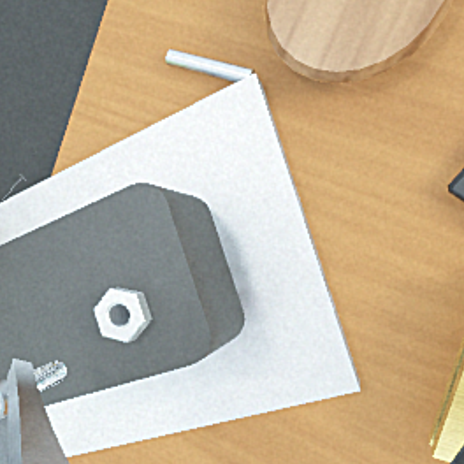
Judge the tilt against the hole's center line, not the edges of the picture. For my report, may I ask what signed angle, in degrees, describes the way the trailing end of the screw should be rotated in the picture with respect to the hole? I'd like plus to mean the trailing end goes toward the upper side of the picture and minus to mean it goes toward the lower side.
+2°
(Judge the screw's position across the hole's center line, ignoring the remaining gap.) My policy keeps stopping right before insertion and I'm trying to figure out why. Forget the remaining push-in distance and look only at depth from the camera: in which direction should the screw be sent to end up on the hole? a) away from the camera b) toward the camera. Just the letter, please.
b
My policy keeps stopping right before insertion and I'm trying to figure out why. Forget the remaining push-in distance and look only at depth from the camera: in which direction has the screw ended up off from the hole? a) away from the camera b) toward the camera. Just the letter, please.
a
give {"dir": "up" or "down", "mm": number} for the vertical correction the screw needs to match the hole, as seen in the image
{"dir": "up", "mm": 9.5}
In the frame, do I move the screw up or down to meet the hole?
up
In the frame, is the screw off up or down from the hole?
down
